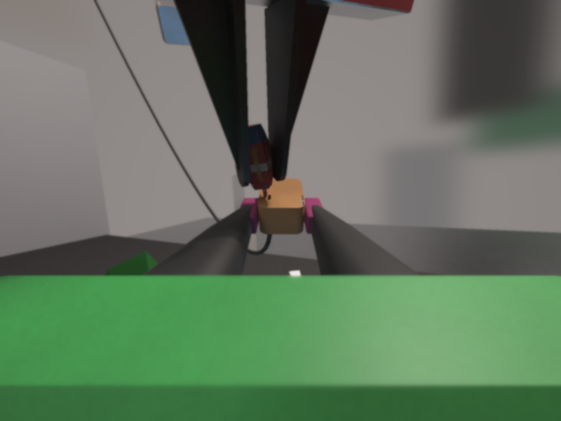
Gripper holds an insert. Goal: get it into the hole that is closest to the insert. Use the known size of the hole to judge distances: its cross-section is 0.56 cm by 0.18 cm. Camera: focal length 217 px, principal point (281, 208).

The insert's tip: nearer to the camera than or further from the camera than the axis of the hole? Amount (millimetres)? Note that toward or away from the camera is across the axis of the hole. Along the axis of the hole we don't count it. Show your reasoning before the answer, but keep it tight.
Tip at (265, 196), hole at (269, 197)
Gap along the axis ≈ 0.9 mm
Pushed straight in, it lands at (266, 197)
Its miss has a component of 0.4 px nearer to the camera
Scale that way ≈ 0.89 px/mm
Offset = 0.4 / 0.89 = 0.4 mm
Answer: 0.4 mm nearer

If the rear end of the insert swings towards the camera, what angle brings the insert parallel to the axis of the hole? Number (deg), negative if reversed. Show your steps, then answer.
If it were straight, the insert would be seen about 60° from end-on
It's seen about 68° from end-on
Its rear end leans 68 - 60 = 8° further from the camera, so its tip points nearer to the camera
Answer: 8

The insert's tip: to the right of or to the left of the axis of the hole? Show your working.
Tip at (265, 196), hole at (269, 197)
Gap along the axis ≈ 0.9 mm
Pushed straight in, it lands at (266, 197)
Its miss has a component of 3.3 px to the left
Scale that way ≈ 1.78 px/mm
Offset = 3.3 / 1.78 = 1.9 mm
Answer: Left

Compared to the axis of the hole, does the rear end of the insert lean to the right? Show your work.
Tip at (265, 196)
30 mm back along its center line: (254, 141)
If it were straight, that would be at (263, 142)
The difference has a component of 9.8 px to the left
At about 2.04 px/mm, that's 9.8 / 2.04 = 4.8 mm
Its rear end leans asin(4.8 / 30) = 9° that way, so its tip points to the right
Answer: No

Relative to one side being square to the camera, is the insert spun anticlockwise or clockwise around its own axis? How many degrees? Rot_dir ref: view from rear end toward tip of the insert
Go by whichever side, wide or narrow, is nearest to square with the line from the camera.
Unclear from this view: somewhere between 50° clockwise and 3° anticlockwise. I'd look again from closer, or from another side.

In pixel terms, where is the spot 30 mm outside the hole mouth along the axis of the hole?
(267, 143)

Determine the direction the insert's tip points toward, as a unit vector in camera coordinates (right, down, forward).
[0.17, 0.88, 0.44]

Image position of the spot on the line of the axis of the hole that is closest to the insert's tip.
(269, 195)
